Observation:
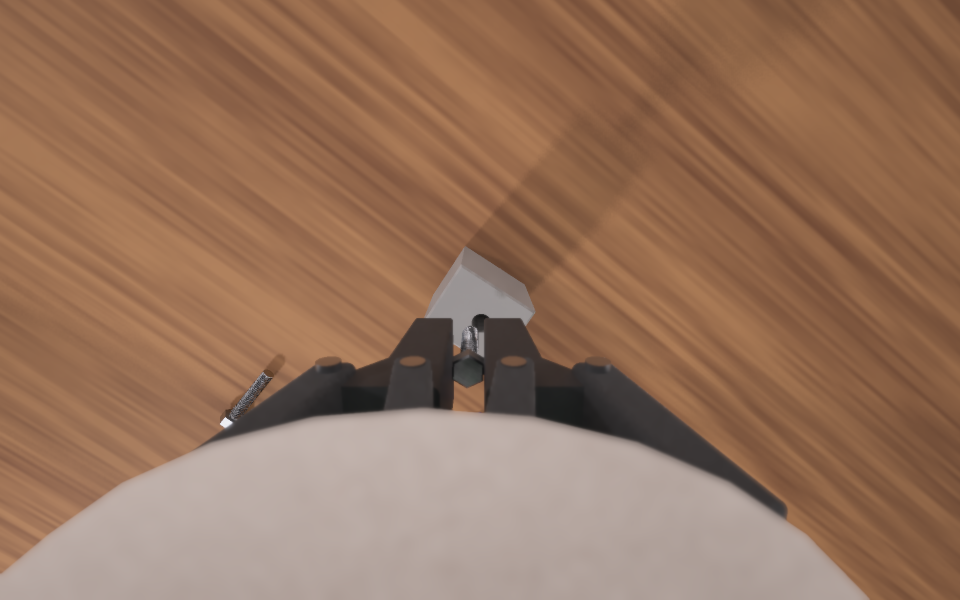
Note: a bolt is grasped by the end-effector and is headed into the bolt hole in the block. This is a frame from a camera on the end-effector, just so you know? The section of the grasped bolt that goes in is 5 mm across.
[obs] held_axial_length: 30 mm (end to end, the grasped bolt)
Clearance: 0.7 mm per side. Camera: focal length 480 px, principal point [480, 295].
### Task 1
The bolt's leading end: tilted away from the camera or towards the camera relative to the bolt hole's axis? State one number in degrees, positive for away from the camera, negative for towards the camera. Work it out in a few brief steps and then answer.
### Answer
Leading end at [470, 333]
20 mm back along its center line: [468, 357]
If it were straight, that would be at [468, 357]
The difference has a component of 0.0 px away from the camera
At about 3.56 px/mm, that's 0.0 / 3.56 = 0.0 mm
Its rear end leans asin(0.0 / 20) = 0° that way
Final answer: 0

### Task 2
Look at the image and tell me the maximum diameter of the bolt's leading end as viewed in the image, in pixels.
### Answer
16 px

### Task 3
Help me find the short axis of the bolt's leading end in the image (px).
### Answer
15 px

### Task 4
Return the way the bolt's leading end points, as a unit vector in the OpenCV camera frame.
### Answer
[0.00, -0.24, 0.97]

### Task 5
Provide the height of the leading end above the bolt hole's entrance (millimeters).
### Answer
9.2 mm

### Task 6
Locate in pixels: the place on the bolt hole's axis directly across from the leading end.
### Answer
[481, 332]

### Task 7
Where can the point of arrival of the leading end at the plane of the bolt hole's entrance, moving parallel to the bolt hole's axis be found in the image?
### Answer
[471, 323]
